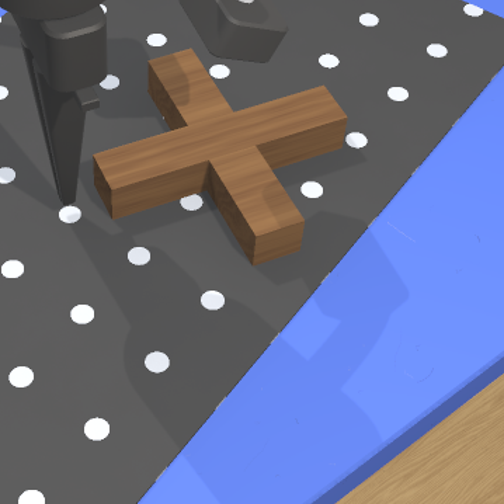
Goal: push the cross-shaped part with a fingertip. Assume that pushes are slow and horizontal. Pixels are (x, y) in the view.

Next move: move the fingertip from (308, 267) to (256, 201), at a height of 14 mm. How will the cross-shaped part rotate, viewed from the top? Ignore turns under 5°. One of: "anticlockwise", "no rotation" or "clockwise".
no rotation
